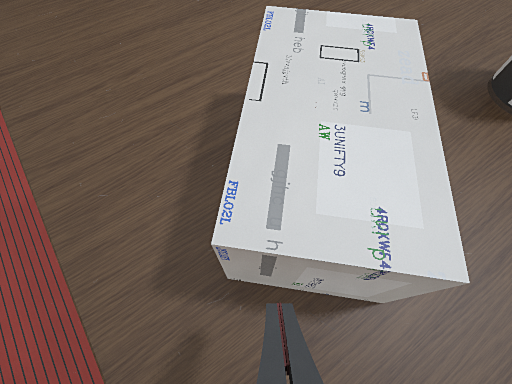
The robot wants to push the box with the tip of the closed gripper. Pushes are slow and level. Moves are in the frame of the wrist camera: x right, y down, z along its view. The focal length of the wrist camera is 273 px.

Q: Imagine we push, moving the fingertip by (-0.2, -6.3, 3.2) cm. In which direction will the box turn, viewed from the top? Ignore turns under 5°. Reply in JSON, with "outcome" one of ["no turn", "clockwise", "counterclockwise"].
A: {"outcome": "clockwise"}

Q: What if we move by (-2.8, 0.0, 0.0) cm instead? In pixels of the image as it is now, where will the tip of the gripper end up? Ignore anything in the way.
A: (209, 307)

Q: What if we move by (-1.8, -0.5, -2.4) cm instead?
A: (227, 323)

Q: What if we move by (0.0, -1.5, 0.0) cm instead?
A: (278, 270)

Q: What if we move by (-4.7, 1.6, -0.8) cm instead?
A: (153, 361)

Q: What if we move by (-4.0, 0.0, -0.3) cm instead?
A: (177, 310)

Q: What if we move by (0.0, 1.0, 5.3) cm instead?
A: (271, 286)
